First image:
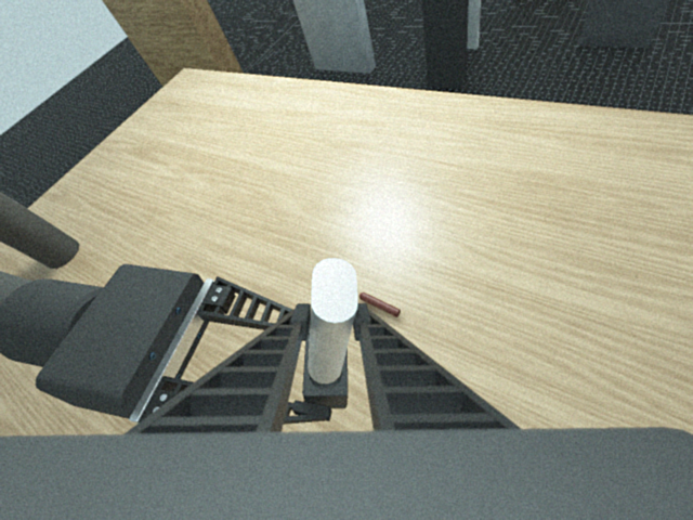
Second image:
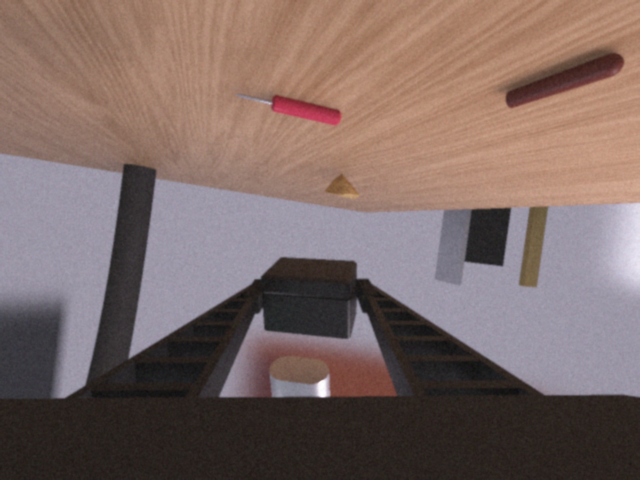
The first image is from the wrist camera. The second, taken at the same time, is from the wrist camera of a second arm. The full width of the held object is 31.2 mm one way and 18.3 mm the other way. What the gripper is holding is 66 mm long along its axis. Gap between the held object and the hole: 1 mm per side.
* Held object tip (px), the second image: (299, 369)
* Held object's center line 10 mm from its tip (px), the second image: (300, 384)
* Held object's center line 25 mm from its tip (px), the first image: (328, 334)
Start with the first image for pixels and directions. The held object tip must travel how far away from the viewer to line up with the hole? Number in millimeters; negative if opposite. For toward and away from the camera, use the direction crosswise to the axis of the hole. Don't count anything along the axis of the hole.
8.0
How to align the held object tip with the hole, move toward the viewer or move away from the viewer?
Away
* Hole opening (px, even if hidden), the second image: (312, 320)
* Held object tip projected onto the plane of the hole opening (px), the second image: (296, 318)
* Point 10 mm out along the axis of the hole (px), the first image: (325, 356)
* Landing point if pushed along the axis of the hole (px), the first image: (326, 375)
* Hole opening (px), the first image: (325, 363)
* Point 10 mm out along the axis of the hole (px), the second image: (313, 338)
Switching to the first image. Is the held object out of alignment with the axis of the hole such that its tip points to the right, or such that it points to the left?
Left
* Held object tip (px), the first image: (325, 355)
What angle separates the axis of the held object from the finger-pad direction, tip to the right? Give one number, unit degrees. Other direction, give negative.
-5
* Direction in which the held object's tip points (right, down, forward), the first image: [-0.11, 0.63, 0.77]
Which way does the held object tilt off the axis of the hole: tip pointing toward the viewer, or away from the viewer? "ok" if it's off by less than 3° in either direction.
ok
